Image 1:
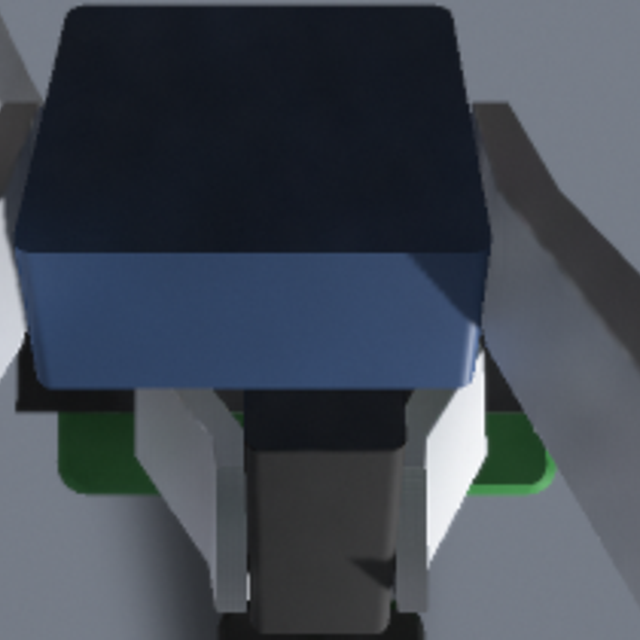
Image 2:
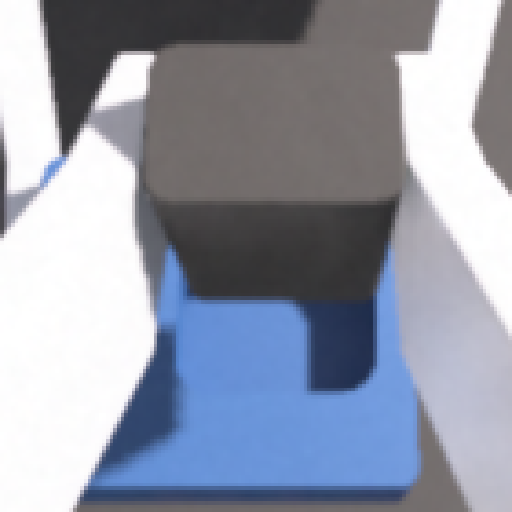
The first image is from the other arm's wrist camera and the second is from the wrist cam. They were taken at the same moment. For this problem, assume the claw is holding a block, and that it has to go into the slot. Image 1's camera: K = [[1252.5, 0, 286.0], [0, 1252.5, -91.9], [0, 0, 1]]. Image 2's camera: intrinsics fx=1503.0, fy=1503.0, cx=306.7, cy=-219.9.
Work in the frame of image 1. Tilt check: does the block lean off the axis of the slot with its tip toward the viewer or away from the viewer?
Toward

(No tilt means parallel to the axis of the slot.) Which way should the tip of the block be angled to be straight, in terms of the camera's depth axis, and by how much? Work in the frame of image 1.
Away from the camera, 2.0°

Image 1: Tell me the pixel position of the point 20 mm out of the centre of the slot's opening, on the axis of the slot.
(313, 351)

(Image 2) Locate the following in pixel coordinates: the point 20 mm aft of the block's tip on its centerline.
(280, 197)

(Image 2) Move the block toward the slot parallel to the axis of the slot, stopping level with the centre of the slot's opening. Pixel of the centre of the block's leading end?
(288, 289)

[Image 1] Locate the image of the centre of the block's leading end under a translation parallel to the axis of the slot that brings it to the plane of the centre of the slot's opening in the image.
(328, 265)

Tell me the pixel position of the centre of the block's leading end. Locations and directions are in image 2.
(284, 239)

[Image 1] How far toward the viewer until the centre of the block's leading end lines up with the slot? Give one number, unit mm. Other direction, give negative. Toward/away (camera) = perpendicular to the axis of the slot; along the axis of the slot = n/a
-3.4

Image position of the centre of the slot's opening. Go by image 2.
(276, 320)

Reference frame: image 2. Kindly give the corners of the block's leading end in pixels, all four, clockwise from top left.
(190, 180), (379, 179), (381, 302), (185, 302)

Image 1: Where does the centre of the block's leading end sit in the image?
(324, 405)

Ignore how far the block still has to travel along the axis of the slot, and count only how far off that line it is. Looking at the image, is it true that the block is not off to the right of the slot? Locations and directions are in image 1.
No

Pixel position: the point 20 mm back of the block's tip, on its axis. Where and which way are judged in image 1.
(321, 491)

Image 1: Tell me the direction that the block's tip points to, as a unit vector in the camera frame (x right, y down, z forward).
[0.00, -0.81, -0.58]

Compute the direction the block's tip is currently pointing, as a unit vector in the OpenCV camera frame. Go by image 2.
[0.00, 0.47, 0.88]

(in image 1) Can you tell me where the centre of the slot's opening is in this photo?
(315, 242)

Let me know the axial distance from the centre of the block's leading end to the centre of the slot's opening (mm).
25.9

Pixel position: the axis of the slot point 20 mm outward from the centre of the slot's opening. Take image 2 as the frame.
(272, 285)
